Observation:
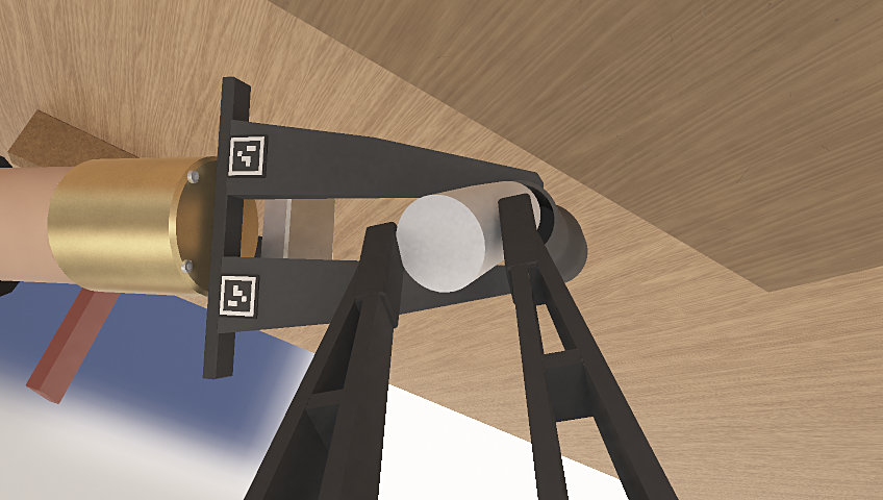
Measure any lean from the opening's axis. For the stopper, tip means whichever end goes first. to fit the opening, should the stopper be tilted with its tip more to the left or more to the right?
left

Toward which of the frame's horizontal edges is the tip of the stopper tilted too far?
Toward the top edge

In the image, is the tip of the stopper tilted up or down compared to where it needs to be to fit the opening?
up

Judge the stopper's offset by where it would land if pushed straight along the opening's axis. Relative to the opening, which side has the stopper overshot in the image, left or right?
Left

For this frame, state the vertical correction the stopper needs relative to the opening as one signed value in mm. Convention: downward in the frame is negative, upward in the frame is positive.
-1 mm
